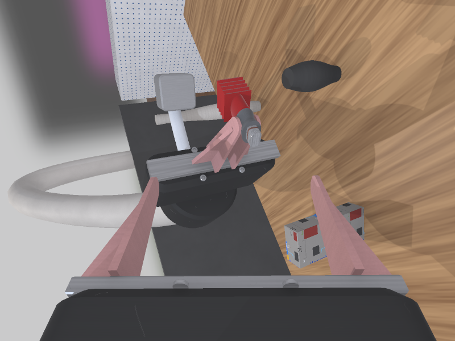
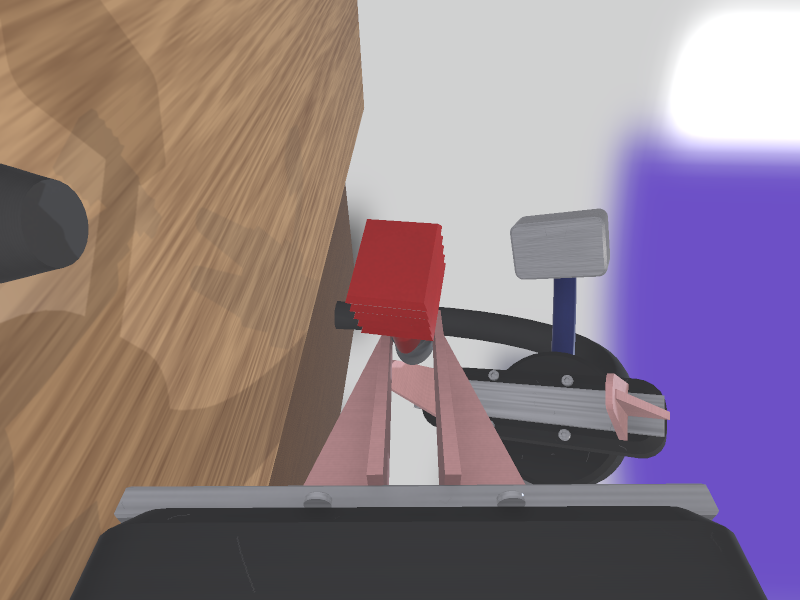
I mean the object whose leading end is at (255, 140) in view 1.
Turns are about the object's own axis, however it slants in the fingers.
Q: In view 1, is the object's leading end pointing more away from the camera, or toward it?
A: Toward

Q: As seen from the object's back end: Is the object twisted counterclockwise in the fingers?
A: No

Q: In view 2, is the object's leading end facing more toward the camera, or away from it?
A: Away
